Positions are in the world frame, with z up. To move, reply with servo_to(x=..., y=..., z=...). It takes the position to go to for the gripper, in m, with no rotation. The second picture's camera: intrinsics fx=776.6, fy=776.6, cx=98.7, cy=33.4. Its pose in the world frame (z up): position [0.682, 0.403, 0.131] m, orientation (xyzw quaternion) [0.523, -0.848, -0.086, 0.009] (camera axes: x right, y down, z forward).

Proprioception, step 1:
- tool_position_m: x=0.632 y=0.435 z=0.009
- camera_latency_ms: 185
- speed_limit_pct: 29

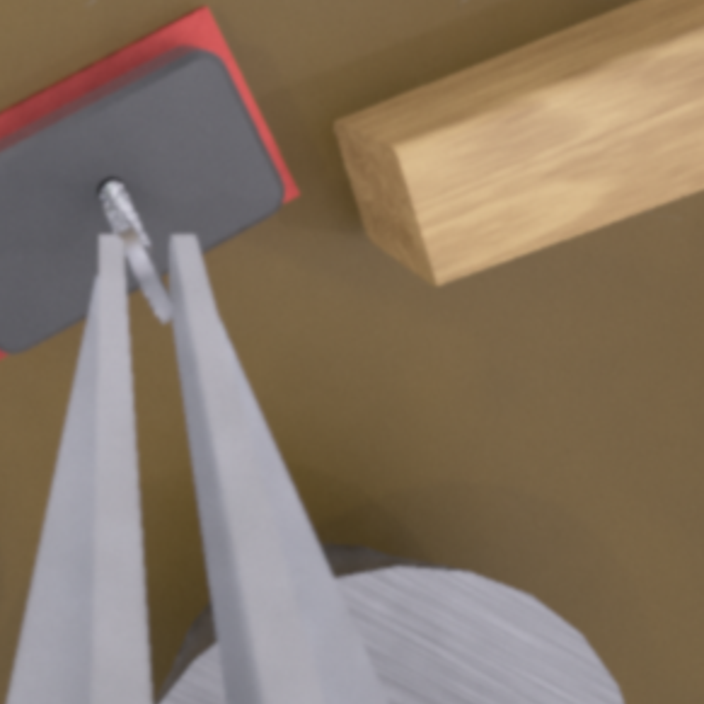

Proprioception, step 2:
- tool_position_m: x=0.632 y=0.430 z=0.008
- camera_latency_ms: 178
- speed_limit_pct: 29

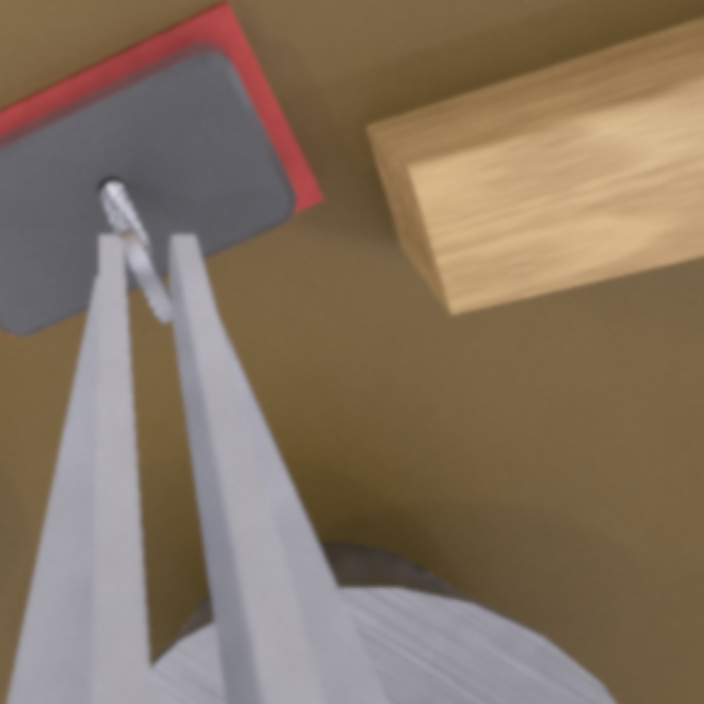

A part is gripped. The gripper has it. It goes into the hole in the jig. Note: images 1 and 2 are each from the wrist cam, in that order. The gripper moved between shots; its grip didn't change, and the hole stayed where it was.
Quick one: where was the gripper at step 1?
x=0.632 y=0.435 z=0.009
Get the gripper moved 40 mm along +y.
servo_to(x=0.632, y=0.470, z=0.008)
